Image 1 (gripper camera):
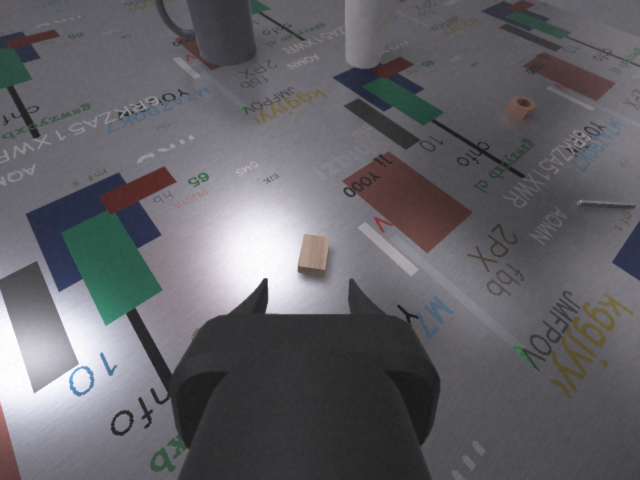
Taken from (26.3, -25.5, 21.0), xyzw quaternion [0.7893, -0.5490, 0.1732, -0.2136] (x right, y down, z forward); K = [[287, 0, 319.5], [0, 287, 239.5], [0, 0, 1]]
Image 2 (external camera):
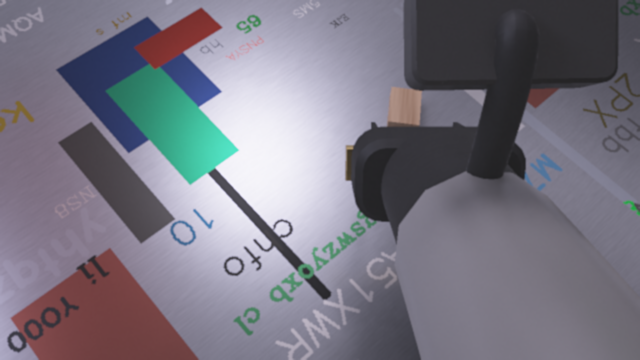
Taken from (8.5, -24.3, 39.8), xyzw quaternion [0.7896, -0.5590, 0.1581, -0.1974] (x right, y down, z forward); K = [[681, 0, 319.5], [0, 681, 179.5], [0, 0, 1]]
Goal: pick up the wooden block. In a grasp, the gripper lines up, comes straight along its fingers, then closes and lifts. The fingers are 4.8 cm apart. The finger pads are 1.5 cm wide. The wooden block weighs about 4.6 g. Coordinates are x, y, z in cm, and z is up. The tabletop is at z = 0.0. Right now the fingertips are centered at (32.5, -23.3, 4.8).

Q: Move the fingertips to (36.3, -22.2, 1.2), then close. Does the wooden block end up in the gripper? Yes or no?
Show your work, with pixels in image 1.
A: Open fingertips: (281, 258) and (343, 259)
Their height above the table: 1.2 cm
Way in: clear.
The fingers overlap it by 0.7 cm from their tips.
Width at the pads: 2.2 cm
Once gripped, the pads press on it about 5° from head-on.
Weight: about 4.6 g
Center of mass: (314, 254)
The pads can hold that.
Answer: Yes
